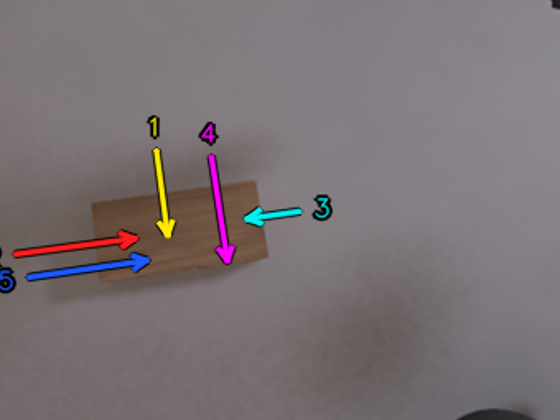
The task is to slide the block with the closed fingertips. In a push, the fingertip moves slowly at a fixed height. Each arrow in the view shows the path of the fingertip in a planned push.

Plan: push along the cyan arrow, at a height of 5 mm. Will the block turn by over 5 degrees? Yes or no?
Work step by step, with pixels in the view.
The push goes from (299, 211) to (247, 218).
In the view, it goes mostly left.
The center of mass is at (179, 232).
The push's line passes through the center of mass.
Pushing left, through the center of mass, slides it with almost no turn.
Answer: No
